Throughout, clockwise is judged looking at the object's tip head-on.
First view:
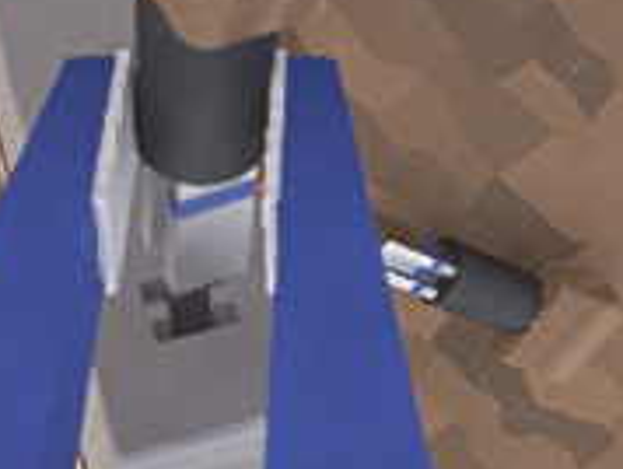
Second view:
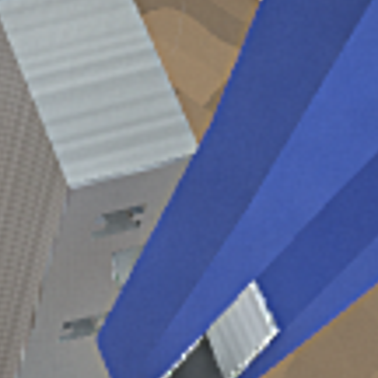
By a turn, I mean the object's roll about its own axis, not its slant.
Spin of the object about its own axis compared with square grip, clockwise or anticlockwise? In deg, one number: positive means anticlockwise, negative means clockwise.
-28
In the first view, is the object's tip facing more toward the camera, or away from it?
away
